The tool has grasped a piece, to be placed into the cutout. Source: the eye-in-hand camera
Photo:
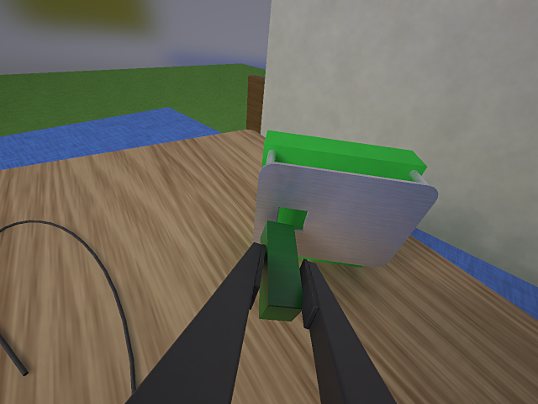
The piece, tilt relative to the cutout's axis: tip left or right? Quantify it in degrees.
6 deg left

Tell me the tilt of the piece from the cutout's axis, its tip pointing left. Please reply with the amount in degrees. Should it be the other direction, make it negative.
+6

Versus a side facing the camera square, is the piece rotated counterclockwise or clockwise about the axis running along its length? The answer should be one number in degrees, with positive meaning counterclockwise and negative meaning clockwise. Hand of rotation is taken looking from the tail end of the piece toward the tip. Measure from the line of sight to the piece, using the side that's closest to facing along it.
-19

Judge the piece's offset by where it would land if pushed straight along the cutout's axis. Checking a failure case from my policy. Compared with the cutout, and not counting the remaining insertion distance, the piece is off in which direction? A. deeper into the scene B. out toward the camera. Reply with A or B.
A

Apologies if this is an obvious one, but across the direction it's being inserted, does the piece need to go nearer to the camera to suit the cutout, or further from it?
nearer

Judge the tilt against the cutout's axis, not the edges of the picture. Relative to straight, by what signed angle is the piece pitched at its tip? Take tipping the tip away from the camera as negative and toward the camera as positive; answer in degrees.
+5°

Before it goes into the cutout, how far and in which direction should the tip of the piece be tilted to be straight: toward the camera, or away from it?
5° away from the camera

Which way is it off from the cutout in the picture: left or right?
Left

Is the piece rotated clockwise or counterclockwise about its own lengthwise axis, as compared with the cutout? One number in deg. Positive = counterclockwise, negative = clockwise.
-10

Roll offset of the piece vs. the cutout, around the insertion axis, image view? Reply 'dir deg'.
cw 10

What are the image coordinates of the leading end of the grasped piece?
(276, 231)

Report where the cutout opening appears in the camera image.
(291, 220)

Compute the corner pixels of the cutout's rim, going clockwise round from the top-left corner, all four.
(279, 207), (307, 211), (302, 231), (276, 227)

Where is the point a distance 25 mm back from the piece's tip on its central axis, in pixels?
(278, 265)

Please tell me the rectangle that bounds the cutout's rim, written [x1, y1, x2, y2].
[276, 207, 307, 231]

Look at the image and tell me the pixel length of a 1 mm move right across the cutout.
1.5

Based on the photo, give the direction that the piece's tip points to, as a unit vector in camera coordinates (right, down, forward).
[-0.02, -0.69, 0.72]

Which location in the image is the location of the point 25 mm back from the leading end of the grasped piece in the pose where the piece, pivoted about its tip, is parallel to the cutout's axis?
(273, 263)

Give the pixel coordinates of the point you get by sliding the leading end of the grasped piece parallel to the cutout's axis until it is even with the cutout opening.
(277, 225)

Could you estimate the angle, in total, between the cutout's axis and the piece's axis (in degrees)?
8
